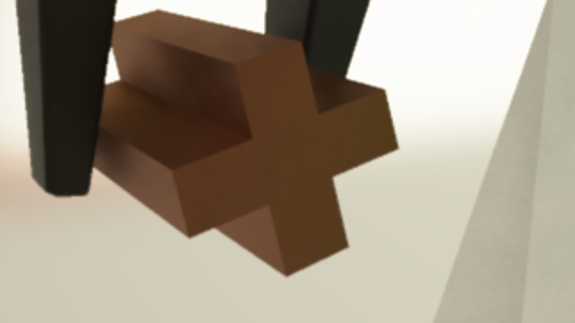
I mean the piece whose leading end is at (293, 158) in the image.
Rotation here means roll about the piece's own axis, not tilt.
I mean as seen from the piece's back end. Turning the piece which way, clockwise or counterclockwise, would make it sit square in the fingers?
Counterclockwise
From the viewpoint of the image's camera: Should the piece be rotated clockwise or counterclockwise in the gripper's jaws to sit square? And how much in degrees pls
19° clockwise
